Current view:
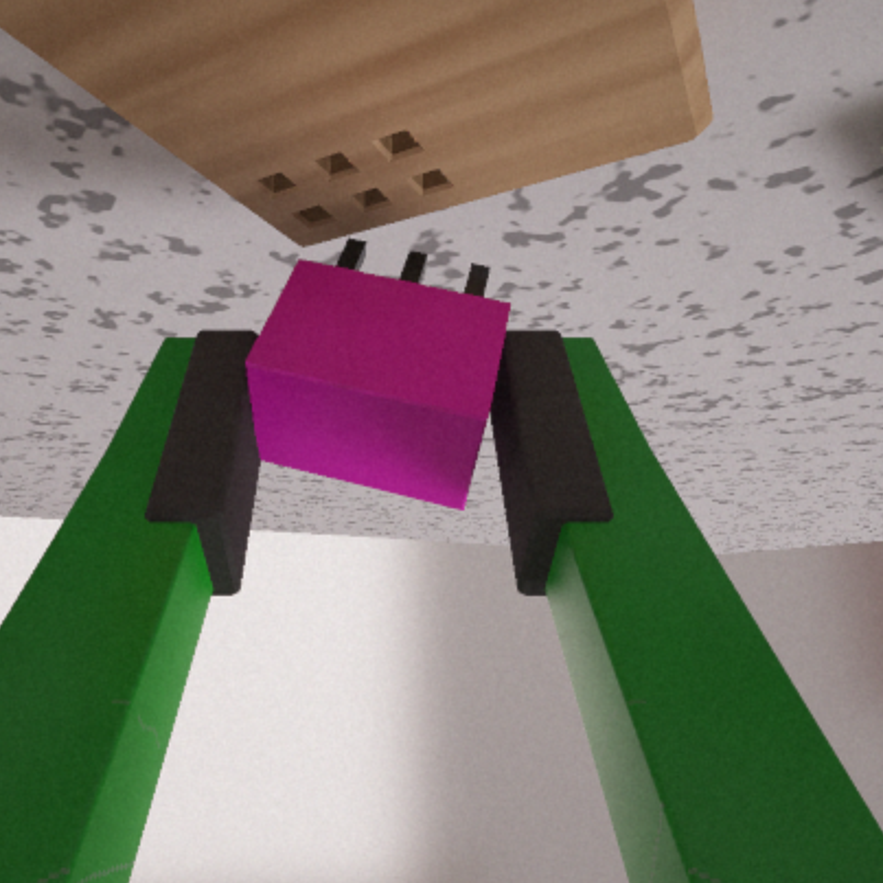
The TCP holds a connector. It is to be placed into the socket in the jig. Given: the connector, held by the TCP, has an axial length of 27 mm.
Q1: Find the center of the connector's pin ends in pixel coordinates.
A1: (415, 283)
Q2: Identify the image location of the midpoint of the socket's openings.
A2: (353, 184)
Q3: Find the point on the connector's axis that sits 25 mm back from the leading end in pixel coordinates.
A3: (365, 428)
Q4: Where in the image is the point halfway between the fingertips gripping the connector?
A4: (379, 372)
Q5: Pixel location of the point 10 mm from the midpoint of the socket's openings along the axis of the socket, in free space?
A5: (352, 262)
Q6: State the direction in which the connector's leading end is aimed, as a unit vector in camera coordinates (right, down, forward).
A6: [0.25, -0.72, 0.65]
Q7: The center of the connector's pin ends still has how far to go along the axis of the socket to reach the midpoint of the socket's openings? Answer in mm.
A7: 6 mm
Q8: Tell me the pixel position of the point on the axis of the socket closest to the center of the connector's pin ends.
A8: (352, 231)
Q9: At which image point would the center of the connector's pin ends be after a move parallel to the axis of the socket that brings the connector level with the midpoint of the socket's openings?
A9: (414, 241)
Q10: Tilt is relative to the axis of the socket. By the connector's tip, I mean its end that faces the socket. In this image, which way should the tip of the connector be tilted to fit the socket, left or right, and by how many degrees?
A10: Left, 14 degrees
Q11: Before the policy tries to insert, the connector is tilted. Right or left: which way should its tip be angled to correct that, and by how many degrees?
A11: Left, 14 degrees
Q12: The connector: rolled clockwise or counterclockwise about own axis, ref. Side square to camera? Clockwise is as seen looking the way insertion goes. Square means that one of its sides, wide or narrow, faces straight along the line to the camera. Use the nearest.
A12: counterclockwise
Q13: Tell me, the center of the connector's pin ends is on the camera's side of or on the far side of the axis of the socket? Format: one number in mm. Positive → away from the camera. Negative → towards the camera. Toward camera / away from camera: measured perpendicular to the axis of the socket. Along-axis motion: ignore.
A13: 14
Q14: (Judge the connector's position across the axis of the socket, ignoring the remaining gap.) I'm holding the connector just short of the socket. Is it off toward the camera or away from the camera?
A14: It's off away from the camera.
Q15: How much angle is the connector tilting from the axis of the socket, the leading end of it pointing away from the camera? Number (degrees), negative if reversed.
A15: 25
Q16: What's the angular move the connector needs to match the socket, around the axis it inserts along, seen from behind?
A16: 29 degrees counterclockwise
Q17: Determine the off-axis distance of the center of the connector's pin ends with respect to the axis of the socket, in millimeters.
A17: 16 mm
